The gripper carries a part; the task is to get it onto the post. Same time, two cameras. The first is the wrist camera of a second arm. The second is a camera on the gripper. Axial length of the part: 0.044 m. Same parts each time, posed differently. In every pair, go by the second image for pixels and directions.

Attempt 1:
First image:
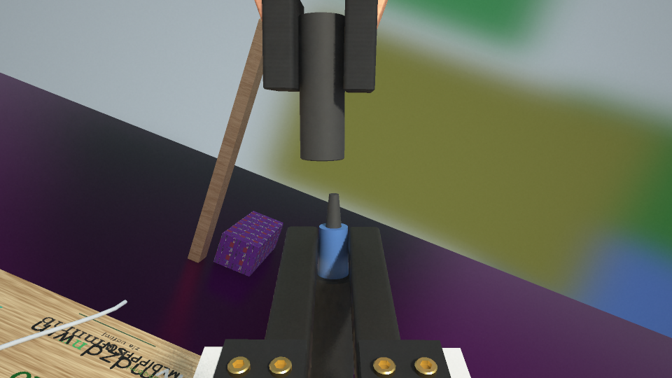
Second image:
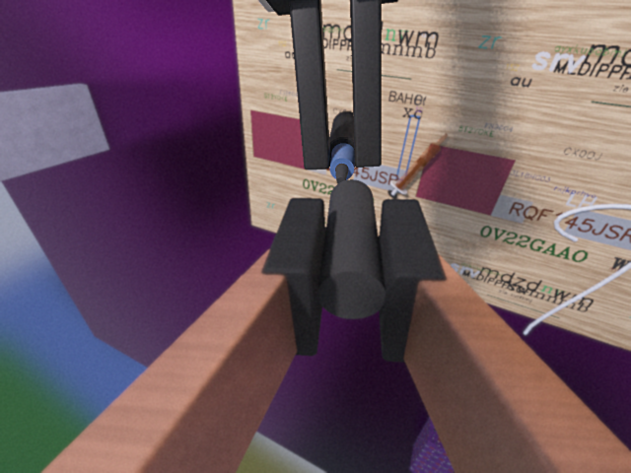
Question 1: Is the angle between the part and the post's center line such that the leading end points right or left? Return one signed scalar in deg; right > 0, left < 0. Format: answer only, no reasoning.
-1

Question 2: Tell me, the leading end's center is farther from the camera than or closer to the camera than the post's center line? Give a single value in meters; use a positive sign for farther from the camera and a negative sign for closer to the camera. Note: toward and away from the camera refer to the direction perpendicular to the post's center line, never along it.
0.0008
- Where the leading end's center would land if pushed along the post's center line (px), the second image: (351, 184)

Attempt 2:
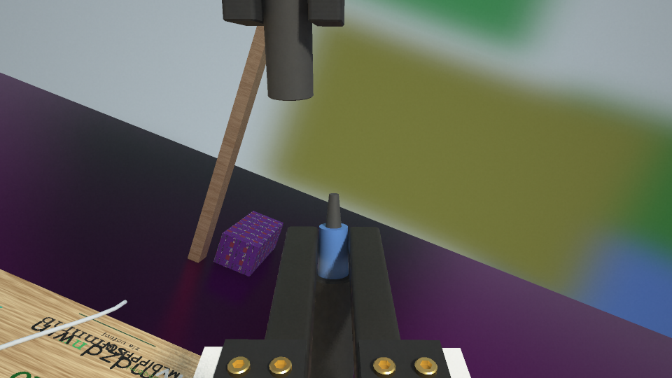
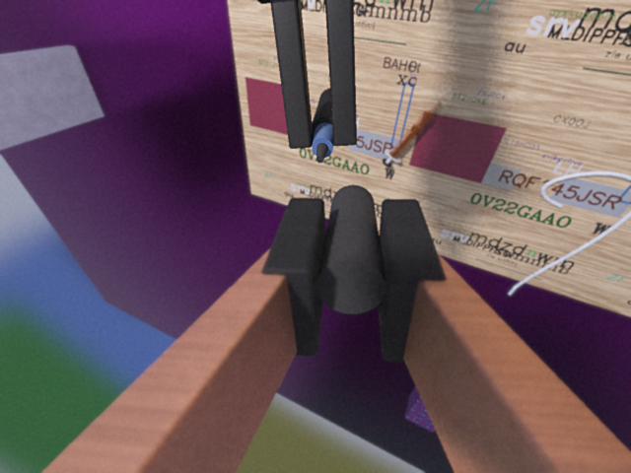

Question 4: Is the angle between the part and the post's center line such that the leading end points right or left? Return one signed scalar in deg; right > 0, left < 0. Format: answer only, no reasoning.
1

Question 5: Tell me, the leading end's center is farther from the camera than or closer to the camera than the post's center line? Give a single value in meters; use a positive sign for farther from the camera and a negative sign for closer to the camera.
-0.0011
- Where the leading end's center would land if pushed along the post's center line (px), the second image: (353, 161)

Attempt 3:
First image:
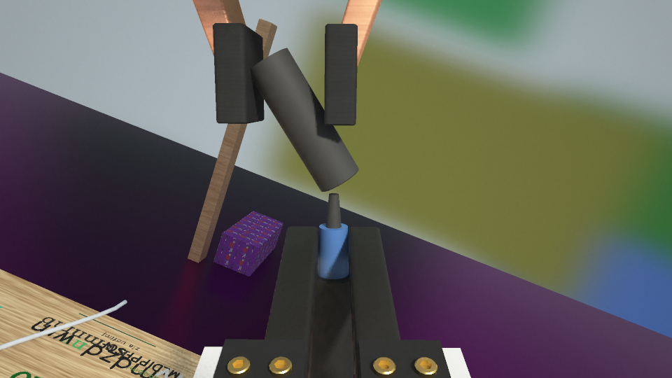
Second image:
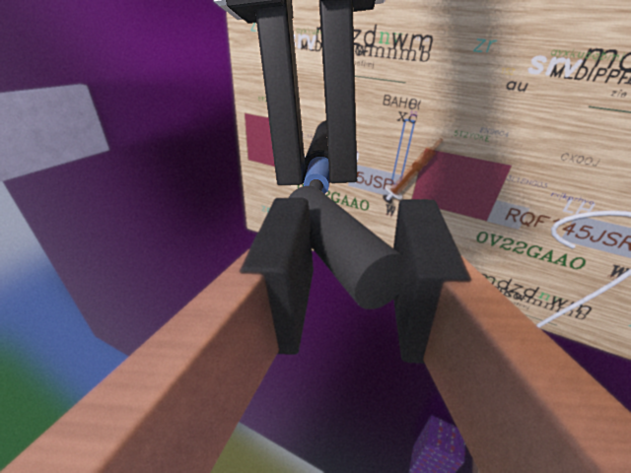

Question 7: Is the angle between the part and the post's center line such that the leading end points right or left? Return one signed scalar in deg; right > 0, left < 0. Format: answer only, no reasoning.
-29
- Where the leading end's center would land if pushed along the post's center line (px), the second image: (306, 199)
